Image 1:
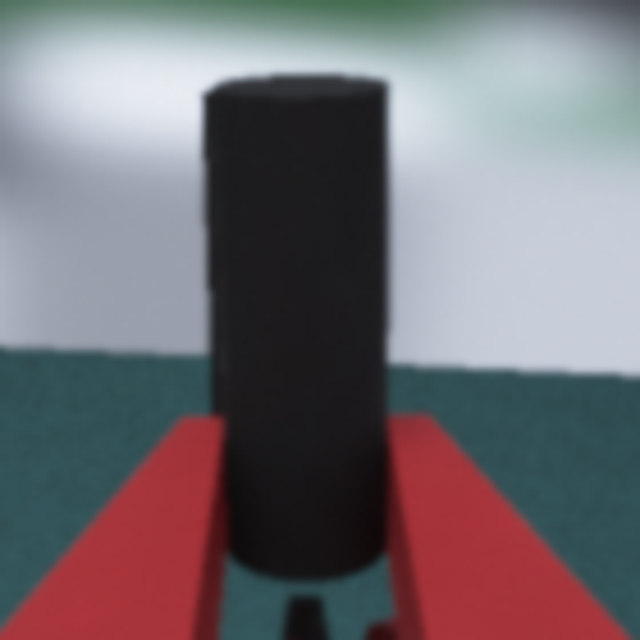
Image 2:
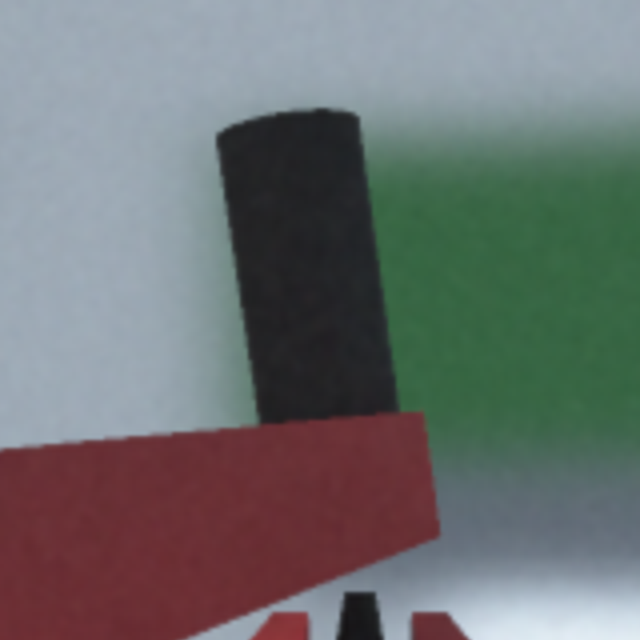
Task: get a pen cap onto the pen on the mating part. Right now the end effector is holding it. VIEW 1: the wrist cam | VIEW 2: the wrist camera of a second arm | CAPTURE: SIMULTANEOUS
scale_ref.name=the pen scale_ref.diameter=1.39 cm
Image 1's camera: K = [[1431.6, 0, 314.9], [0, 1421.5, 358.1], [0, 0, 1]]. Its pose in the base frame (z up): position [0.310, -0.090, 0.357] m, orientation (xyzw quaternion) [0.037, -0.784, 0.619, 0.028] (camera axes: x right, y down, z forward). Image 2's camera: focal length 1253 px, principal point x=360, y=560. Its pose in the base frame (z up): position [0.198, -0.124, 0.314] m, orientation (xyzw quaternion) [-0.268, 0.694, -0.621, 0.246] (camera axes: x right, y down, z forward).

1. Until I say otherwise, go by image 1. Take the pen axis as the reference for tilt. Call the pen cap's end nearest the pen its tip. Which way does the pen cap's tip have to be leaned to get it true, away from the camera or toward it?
Toward

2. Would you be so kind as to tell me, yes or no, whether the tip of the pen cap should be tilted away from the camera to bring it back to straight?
No

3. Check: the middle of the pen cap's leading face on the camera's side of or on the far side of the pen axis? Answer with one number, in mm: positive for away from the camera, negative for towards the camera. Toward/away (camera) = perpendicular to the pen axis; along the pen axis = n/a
-3

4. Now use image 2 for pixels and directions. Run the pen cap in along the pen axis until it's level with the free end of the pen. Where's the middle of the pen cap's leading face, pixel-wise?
x=347, y=591

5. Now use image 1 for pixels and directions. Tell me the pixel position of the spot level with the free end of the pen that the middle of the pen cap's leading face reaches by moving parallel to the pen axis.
x=308, y=605

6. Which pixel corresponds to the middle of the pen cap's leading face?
x=307, y=547

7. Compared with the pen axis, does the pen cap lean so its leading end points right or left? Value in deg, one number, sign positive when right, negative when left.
0

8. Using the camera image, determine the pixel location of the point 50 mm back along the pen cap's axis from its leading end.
x=301, y=106

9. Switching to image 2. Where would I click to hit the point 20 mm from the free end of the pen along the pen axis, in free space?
x=360, y=441

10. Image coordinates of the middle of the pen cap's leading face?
x=347, y=539

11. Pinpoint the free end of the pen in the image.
x=360, y=591

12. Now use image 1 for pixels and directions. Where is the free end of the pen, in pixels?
x=305, y=598

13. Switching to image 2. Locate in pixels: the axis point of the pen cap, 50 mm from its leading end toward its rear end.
x=290, y=148
